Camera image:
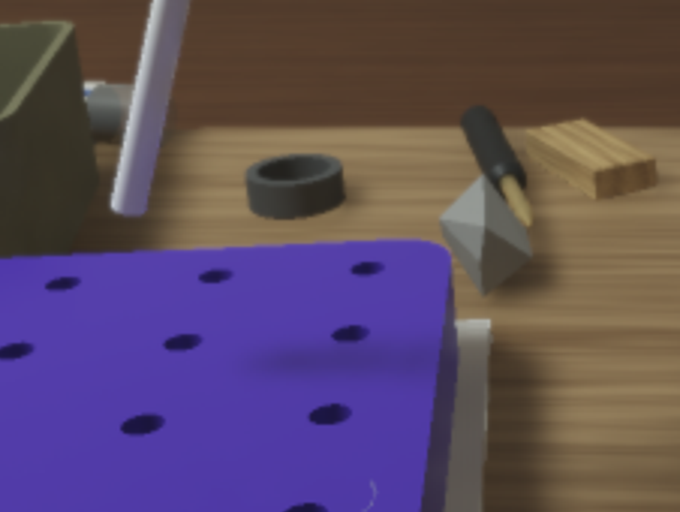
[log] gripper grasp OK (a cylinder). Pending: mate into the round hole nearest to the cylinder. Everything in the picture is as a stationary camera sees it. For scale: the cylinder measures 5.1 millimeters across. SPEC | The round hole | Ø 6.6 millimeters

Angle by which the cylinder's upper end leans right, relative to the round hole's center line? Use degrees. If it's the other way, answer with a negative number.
+18
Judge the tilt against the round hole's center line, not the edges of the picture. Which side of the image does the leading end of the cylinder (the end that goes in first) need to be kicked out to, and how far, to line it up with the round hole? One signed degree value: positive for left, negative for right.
-18°
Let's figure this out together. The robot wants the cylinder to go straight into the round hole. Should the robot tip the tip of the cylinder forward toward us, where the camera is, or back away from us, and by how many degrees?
Forward toward us, 9 degrees.
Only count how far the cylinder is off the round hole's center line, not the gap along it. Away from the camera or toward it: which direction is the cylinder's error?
Toward the camera.
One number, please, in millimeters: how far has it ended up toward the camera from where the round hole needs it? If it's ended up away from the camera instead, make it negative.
+8.3 mm
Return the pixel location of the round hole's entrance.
(183, 342)
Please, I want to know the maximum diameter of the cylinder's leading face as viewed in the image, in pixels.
34
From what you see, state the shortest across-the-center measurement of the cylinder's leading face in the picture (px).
15
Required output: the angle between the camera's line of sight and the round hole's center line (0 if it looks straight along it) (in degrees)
66
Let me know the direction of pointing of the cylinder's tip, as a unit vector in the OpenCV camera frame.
[-0.31, 0.87, 0.39]
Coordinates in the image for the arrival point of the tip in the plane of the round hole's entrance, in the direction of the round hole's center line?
(154, 368)
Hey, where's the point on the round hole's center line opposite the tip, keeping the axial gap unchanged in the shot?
(159, 186)
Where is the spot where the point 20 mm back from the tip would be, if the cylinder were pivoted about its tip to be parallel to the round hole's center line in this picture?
(108, 83)
